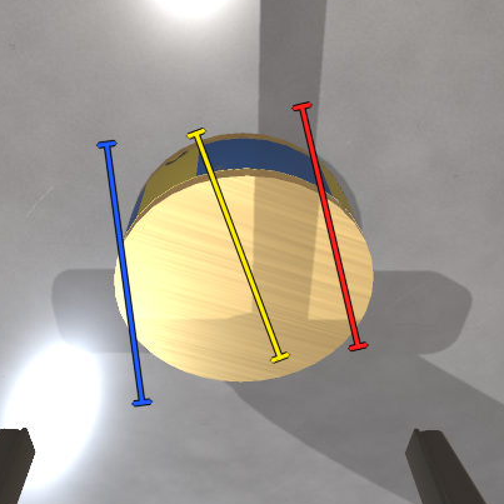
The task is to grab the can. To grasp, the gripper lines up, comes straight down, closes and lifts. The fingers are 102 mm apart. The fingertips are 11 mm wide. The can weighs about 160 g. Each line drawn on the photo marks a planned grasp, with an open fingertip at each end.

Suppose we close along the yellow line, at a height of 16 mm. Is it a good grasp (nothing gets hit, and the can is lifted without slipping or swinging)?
Yes.
